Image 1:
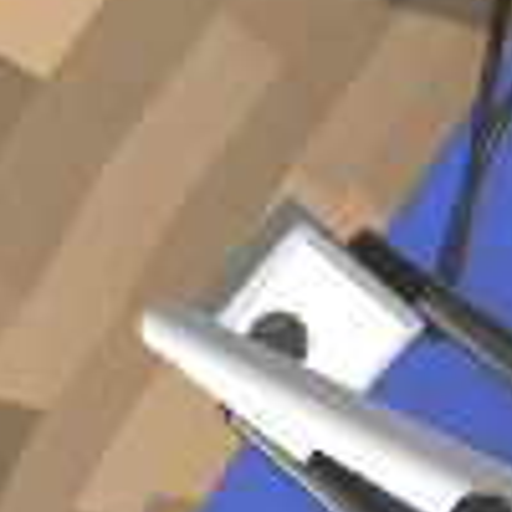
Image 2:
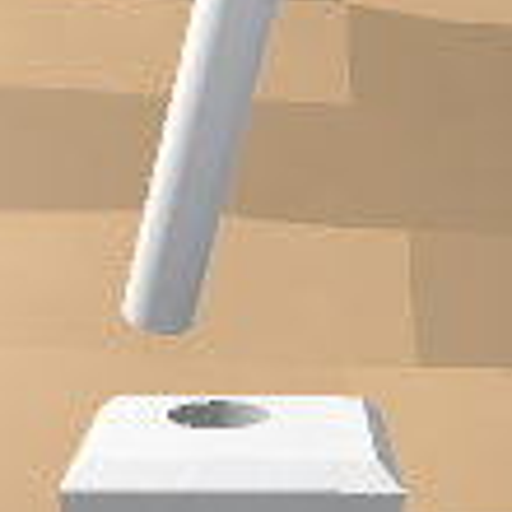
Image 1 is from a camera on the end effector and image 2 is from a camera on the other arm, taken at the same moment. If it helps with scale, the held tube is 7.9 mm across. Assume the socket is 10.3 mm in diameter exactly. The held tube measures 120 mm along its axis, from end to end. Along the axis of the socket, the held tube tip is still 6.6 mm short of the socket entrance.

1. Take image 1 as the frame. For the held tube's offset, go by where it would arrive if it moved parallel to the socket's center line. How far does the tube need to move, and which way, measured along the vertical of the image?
6.4 mm toward the bottom
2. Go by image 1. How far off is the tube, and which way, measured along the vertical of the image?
6.4 mm toward the top
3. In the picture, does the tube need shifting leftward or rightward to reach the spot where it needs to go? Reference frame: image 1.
It needs shifting rightward.
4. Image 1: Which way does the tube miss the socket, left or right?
left
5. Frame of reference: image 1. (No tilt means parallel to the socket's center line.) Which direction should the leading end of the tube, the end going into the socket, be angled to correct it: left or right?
right
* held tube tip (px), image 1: (165, 324)
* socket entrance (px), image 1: (277, 342)
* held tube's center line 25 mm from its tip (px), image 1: (233, 362)
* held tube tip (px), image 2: (157, 316)
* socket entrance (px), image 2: (218, 414)
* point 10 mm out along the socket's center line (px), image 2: (217, 315)
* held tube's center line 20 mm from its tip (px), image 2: (198, 151)
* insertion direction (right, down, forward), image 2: [-0.01, 0.95, 0.31]
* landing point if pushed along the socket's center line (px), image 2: (158, 374)
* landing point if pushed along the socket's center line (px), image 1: (165, 314)
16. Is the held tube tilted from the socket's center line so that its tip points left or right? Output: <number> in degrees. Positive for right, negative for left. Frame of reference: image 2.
-13
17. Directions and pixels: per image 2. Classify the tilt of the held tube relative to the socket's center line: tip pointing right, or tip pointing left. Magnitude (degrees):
13° left
